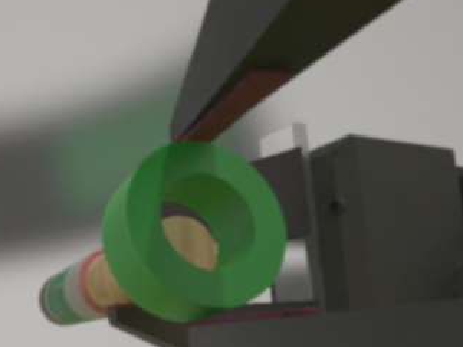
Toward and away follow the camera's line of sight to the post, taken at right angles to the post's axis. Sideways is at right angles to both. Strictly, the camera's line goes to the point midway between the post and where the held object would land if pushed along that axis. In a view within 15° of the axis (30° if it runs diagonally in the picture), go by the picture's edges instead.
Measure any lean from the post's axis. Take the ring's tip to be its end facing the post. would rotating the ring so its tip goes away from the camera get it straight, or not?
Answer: yes

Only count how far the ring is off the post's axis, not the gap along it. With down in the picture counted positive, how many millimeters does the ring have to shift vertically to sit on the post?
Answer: 2.4 mm

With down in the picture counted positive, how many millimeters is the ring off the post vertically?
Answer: -2.4 mm

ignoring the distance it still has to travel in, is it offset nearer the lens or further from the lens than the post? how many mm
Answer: nearer the lens, 5.9 mm

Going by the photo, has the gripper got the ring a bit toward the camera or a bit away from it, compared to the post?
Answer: A bit toward the camera, 5.9 mm.

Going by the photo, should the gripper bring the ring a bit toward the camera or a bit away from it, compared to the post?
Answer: A bit away from the camera, 5.9 mm.

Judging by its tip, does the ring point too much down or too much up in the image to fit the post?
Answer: down

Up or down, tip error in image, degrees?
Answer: Down 7°
